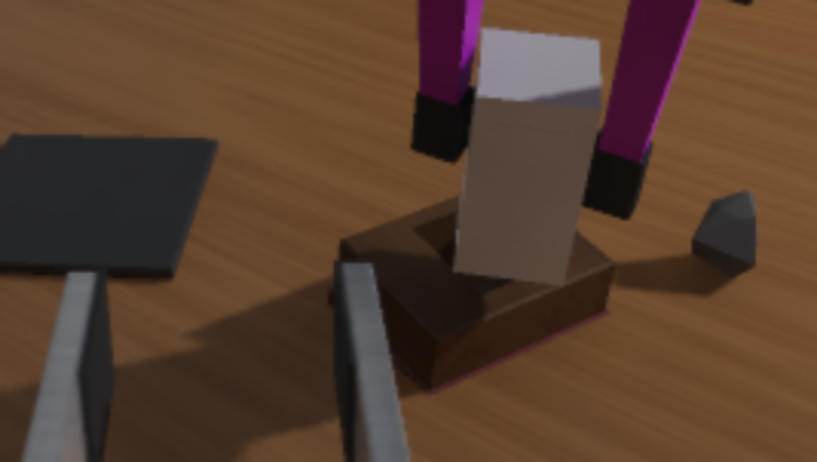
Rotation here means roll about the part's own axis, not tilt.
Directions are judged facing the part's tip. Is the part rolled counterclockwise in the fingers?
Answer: No
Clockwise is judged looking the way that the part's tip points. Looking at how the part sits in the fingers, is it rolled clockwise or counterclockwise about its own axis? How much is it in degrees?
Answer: 18° counterclockwise
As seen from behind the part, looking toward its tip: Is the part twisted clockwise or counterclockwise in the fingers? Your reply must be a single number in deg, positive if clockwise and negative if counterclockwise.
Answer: -18
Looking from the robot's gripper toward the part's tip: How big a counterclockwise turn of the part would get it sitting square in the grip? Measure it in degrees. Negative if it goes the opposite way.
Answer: -18
